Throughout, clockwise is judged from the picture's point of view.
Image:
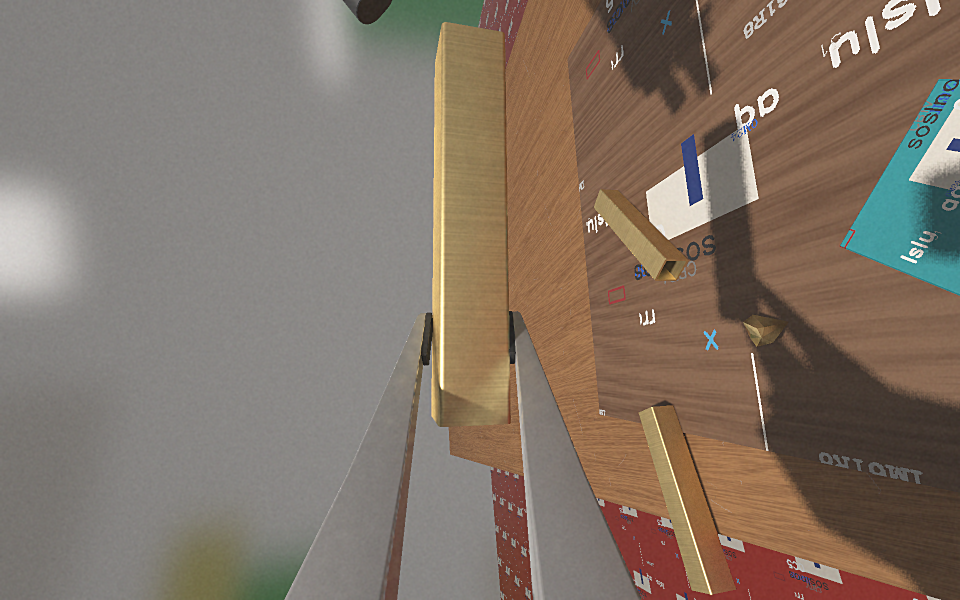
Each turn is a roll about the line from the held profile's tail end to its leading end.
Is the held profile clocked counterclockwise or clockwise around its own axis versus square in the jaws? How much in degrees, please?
Clockwise, 14°
